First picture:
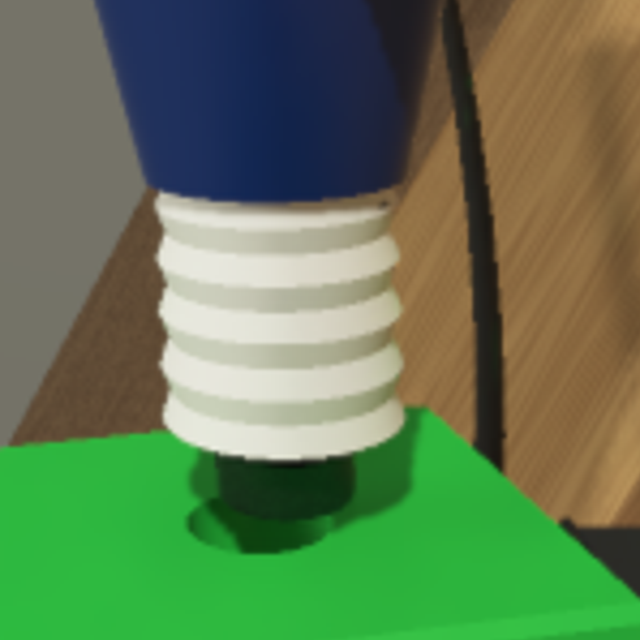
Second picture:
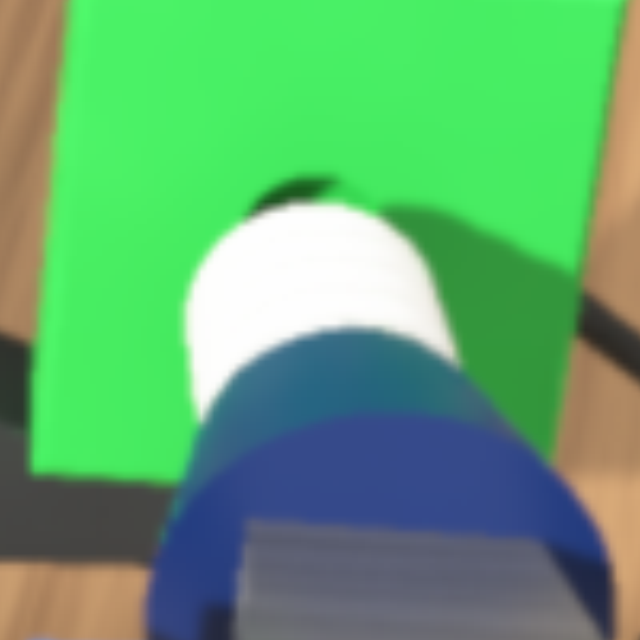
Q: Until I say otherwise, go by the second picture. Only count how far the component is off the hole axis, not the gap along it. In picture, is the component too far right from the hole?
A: No
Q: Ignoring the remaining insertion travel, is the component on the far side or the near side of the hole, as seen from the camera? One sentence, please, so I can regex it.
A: It is on the far side.
